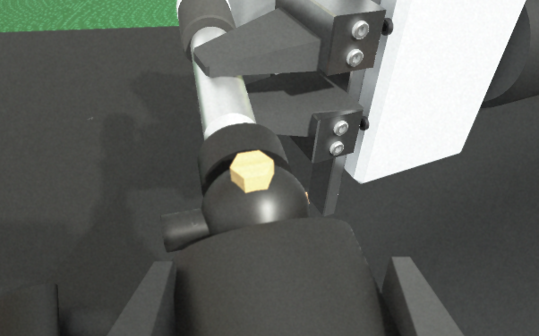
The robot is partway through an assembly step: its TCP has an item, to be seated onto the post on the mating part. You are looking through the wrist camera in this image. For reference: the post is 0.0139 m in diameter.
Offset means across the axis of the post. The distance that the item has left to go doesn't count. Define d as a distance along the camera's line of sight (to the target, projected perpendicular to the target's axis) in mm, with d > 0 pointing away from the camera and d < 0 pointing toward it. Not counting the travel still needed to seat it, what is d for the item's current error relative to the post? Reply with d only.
-2
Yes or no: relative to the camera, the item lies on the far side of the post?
No
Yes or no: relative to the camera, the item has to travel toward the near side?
No
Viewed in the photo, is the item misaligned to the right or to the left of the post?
Right
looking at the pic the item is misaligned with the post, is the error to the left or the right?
to the right
